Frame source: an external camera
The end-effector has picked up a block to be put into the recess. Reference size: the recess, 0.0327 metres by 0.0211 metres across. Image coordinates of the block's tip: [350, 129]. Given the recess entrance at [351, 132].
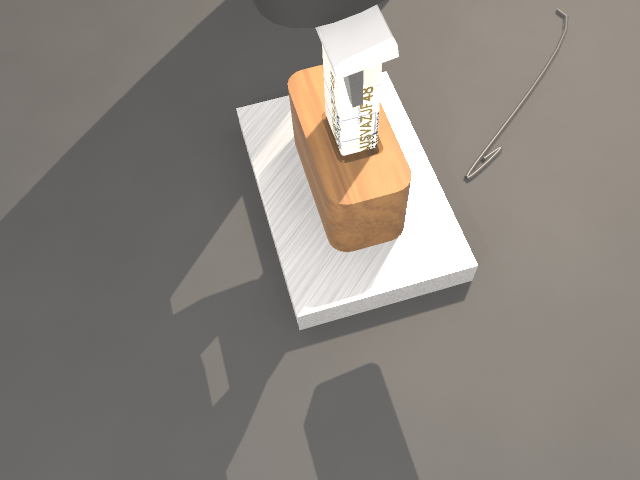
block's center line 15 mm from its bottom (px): [350, 110]
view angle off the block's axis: 39.6°
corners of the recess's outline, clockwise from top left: [323, 114], [361, 104], [380, 150], [341, 160]
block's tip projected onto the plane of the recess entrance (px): [350, 131]

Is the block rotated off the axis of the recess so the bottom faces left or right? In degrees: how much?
0.0°
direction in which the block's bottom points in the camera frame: [0.04, 0.49, 0.87]
